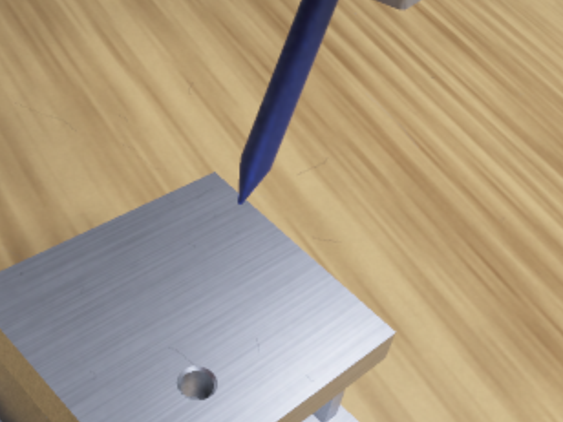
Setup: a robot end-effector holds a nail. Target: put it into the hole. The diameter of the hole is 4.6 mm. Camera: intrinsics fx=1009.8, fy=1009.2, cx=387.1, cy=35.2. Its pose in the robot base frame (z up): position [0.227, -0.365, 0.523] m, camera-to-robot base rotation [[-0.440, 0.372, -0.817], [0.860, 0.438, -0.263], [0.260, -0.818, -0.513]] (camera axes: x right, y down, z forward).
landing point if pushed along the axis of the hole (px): x=194, y=382
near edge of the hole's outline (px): x=193, y=397
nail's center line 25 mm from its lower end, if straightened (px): x=284, y=27
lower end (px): x=239, y=203
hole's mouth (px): x=197, y=383
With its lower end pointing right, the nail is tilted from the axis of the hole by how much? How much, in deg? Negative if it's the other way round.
-6
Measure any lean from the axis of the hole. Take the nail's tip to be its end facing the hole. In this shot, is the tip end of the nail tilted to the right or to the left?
It's tilted to the left.
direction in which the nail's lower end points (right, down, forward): [-0.37, 0.87, 0.32]
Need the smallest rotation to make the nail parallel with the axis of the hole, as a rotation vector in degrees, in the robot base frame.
[1, 13, 0]
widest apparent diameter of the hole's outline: 34 px
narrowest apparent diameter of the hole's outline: 28 px
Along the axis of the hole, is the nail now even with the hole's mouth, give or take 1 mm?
no
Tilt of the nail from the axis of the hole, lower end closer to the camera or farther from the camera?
closer
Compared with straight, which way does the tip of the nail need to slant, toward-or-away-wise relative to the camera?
Away from the camera
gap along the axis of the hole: 33 mm
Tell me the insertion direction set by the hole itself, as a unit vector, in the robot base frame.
[0.00, 0.00, -1.00]
